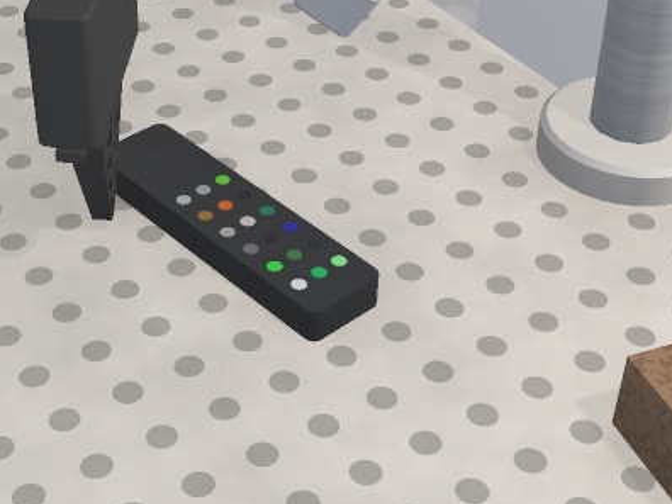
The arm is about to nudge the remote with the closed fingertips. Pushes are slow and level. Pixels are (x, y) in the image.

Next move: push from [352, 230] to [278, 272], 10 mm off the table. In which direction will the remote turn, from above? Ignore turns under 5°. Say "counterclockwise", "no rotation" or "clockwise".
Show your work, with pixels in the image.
In the image, it goes mostly left.
The center of mass is at [230, 223].
The push's line passes below the center of mass.
Pushing left, below the center of mass, turns it clockwise.
Answer: clockwise
